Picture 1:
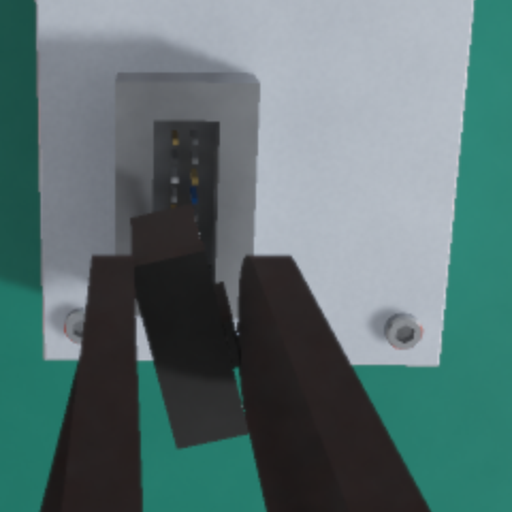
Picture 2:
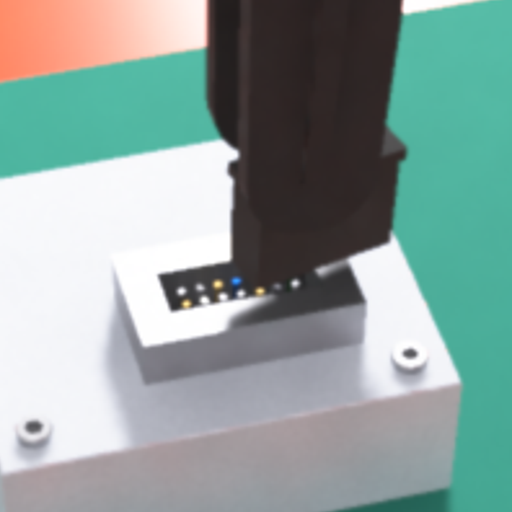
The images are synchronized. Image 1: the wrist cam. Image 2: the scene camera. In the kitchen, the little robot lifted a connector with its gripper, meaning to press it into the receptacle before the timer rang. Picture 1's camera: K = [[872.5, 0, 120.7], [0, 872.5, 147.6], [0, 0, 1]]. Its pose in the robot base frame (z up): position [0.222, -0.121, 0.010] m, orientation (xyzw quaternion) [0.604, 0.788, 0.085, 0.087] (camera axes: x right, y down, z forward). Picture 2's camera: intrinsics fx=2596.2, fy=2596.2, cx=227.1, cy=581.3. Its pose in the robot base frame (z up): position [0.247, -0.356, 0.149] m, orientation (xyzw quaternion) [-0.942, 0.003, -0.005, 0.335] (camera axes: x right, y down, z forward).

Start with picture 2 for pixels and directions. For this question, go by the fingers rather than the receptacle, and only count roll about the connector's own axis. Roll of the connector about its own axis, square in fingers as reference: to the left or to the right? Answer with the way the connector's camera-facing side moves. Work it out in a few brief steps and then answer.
Across its leading end, its midline runs from [242, 275] to [375, 228]
Square in the fingers, that would run from [235, 263] to [383, 240]
So it's rolled about 14° to the right
Answer: Right

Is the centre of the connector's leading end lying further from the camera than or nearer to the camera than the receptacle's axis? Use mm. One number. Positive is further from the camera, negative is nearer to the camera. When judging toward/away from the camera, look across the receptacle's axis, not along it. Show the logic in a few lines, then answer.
Picture 2: leading end at [309, 251], receptacle at [238, 279]
Picture 1: leading end at [180, 286], receptacle at [185, 204]
Let g be the gap along the axis, d the offset away from picture 2's camera, and s the offset to the right in picture 2
s ≈ 9.3 mm
In picture 2 it looks 3.7 mm out along the axis: 0.72 g + 0.7 d - 0.01 s = 3.7
In picture 1 it looks -1.8 mm across the axis (right is positive): 0.91 d - 0.42 s = -1.8
Solving: g = 3.0 mm, d = 2.3 mm
Answer: +2.3

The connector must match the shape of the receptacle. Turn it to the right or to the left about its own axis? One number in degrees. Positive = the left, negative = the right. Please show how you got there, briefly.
Across its leading end, its midline runs from [242, 275] to [375, 228]
Matched to the receptacle, that would run from [235, 263] to [383, 240]
So it's rolled about 14° to the right
Answer: +14

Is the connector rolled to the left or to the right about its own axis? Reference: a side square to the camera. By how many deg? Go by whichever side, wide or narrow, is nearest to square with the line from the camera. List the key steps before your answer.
Across its leading end, its midline runs from [242, 275] to [375, 228]
Square to the camera, that would run from [232, 245] to [387, 257]
So it's rolled about 34° to the right
Answer: Right, 34°
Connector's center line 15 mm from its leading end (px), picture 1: [189, 347]
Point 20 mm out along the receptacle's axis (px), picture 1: [192, 263]
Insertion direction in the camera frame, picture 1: [0.03, -0.24, 0.97]
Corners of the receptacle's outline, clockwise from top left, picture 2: [154, 272], [306, 244], [323, 285], [169, 314]
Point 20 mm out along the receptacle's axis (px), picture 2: [240, 164]
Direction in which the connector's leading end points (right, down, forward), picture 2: [-0.04, 0.66, 0.75]
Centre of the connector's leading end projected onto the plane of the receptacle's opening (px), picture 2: [309, 268]
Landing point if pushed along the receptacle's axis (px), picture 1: [179, 276]
